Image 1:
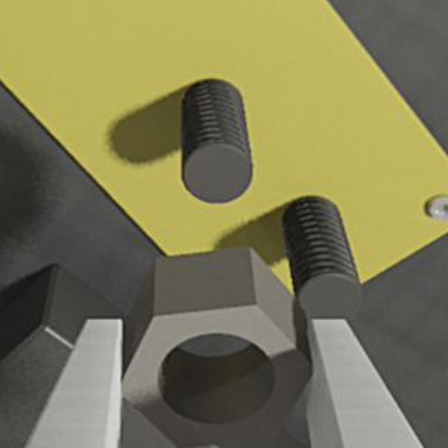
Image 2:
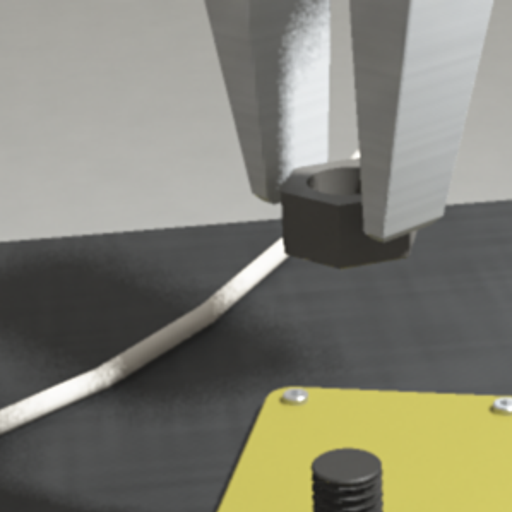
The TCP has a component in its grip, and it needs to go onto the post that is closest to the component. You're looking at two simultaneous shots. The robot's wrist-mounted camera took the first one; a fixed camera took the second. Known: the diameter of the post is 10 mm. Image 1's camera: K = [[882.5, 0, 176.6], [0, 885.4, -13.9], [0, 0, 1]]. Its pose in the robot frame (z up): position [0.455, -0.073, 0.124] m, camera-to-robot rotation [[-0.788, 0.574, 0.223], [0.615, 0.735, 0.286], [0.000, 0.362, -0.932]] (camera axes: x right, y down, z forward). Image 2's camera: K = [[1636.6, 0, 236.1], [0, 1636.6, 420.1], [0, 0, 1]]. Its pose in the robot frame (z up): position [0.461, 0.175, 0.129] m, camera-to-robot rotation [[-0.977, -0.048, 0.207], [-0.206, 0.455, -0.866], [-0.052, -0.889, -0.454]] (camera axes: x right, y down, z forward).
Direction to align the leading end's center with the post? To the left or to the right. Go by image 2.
Left
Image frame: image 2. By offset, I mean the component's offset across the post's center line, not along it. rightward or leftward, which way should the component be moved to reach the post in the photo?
leftward
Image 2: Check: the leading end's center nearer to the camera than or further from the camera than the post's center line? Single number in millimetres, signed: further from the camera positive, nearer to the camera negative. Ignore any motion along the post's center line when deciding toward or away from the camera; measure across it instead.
4
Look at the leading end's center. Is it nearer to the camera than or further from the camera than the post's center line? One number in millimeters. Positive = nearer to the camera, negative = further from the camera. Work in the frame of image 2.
-4
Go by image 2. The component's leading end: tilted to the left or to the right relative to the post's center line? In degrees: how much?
0°
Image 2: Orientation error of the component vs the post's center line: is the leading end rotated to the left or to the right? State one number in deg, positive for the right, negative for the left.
0
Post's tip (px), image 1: (217, 175)
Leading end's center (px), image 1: (212, 314)
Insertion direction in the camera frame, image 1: [0.00, -0.36, 0.93]
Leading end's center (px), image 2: (351, 243)
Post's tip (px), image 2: (346, 463)
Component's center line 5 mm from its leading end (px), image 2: (350, 206)
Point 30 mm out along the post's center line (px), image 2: (341, 256)
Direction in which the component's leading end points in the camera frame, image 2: [0.05, 0.89, 0.45]
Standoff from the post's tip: 30 mm
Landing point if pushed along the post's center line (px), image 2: (355, 450)
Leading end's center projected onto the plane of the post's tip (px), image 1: (204, 153)
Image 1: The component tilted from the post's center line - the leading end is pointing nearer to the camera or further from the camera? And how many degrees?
0°
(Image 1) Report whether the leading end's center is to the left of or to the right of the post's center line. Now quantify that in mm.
2 mm left
